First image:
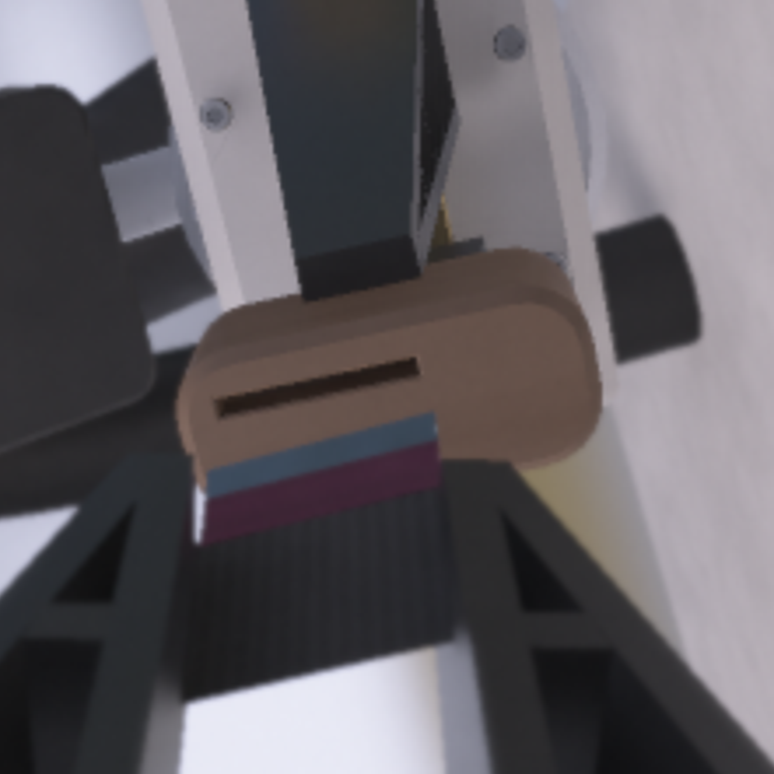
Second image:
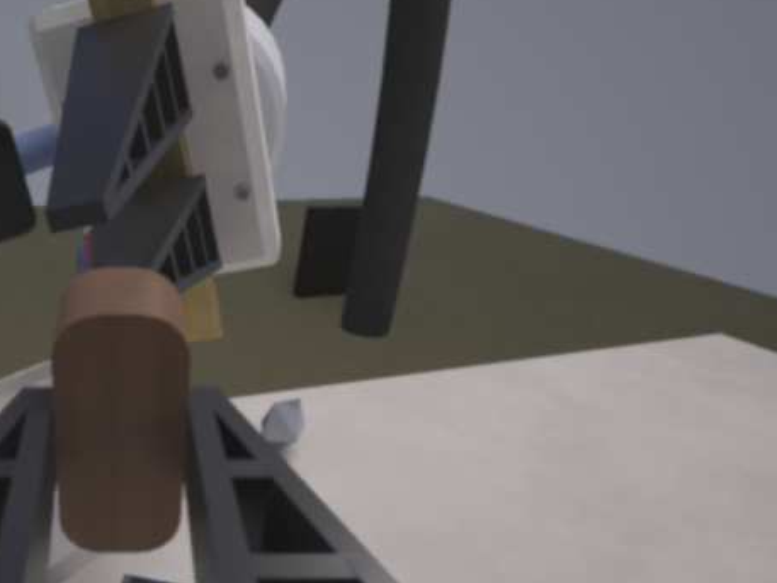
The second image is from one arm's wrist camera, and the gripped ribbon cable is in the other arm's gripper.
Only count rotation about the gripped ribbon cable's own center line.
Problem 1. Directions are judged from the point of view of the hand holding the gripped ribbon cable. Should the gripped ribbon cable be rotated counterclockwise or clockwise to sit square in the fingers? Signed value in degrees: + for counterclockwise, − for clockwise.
-18
